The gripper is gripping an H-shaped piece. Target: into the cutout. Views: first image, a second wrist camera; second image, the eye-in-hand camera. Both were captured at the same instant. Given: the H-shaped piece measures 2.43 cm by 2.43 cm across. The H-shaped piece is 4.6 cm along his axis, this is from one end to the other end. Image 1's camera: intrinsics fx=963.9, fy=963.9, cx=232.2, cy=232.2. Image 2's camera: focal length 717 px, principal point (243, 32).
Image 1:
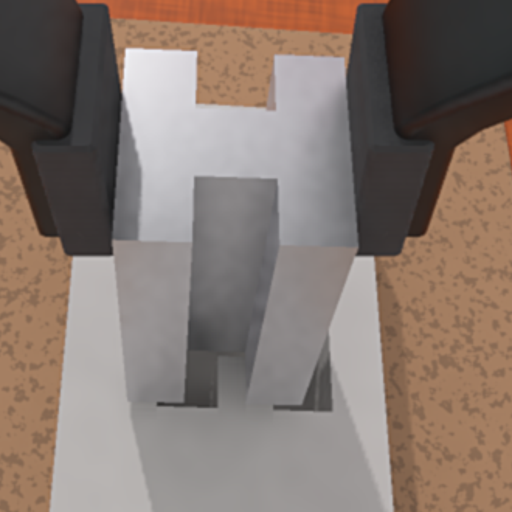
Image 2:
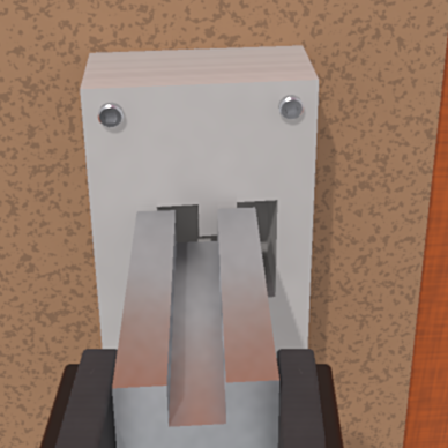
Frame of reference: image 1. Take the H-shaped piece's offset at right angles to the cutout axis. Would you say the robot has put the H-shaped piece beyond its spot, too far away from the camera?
No
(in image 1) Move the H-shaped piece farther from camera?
Yes
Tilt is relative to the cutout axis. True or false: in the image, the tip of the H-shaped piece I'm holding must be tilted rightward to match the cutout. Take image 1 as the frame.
False
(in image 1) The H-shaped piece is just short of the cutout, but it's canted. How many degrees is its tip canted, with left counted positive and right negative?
-2°
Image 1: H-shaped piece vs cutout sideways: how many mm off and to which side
4 mm, left
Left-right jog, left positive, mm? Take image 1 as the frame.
-4 mm
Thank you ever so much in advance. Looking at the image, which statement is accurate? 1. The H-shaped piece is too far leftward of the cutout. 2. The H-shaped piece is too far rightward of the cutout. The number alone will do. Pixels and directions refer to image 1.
1
